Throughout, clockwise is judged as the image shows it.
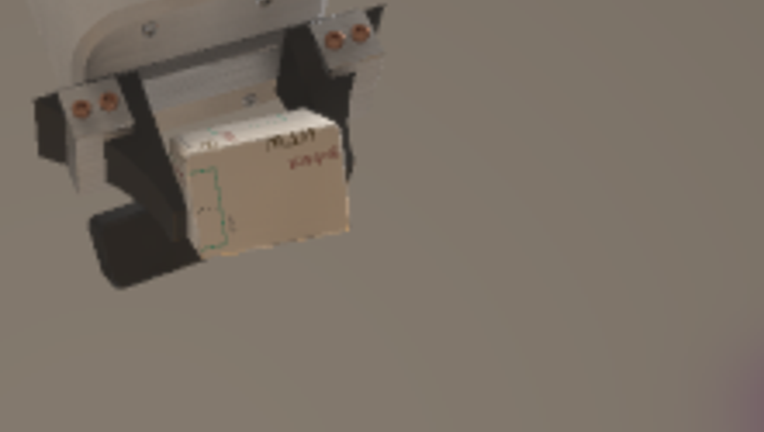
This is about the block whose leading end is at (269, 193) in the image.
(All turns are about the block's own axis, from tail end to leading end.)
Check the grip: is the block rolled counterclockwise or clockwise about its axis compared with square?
clockwise
